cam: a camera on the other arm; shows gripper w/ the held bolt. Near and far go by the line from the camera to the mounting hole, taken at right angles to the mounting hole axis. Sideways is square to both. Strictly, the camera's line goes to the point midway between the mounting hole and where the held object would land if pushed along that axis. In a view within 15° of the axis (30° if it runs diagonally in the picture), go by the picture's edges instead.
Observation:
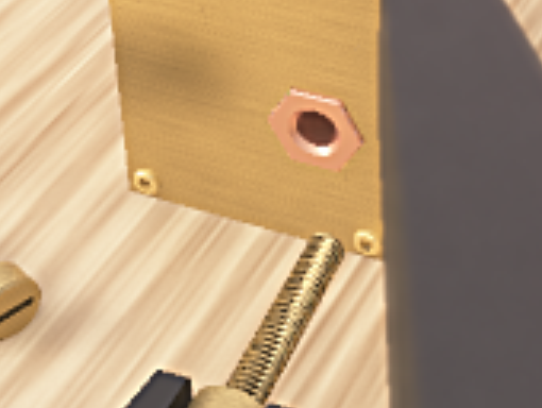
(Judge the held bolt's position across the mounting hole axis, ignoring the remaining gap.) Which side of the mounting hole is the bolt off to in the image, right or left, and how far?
Right, 14.3 mm

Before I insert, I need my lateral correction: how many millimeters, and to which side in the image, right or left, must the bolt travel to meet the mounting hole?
14.3 mm, left

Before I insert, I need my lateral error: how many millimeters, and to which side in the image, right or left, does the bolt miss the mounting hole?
14.3 mm, right
